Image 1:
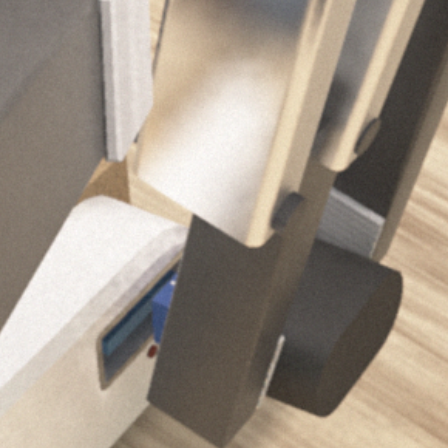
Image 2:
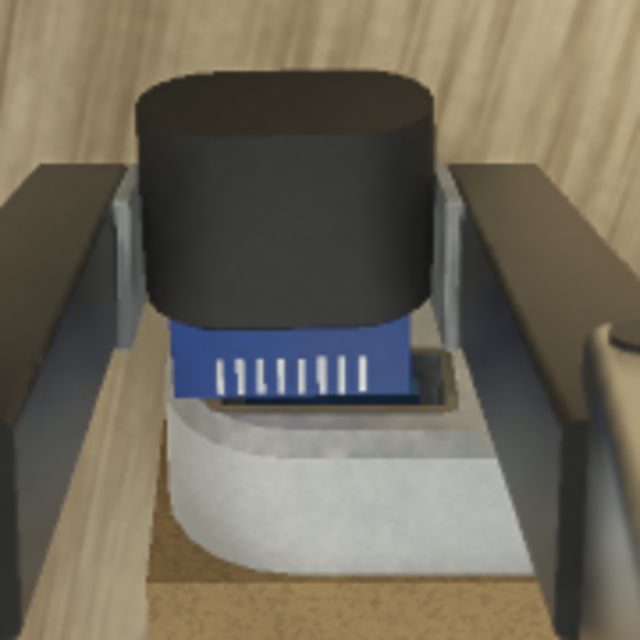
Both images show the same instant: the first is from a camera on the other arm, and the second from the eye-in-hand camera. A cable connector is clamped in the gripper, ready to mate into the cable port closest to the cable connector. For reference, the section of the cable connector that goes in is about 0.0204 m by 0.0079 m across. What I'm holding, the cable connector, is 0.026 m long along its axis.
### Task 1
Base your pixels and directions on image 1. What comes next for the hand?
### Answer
Swing the cable connector's tail end 2° toward the camera, pivoting on its leading end. Move the cable connector 7 mm down in the image and 3 mm away from the camera. Then guide it straight in.
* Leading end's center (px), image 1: (193, 275)
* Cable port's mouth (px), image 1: (148, 314)
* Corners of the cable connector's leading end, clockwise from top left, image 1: (232, 210), (233, 252), (152, 342), (150, 299)
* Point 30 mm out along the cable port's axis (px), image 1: (334, 391)
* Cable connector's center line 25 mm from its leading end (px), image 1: (353, 339)
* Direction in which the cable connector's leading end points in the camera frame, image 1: [-0.90, -0.30, 0.33]
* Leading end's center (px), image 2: (291, 372)
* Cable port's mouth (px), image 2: (331, 379)
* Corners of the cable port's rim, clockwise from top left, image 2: (222, 354), (439, 354), (446, 405), (219, 405)
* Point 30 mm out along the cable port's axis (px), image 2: (336, 87)
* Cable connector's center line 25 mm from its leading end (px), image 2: (284, 114)
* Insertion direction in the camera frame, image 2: [0.00, 0.87, 0.49]
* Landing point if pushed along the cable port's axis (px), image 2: (291, 422)
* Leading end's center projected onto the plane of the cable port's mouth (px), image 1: (160, 262)

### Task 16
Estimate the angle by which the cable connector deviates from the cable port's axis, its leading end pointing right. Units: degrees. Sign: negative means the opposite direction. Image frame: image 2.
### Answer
1
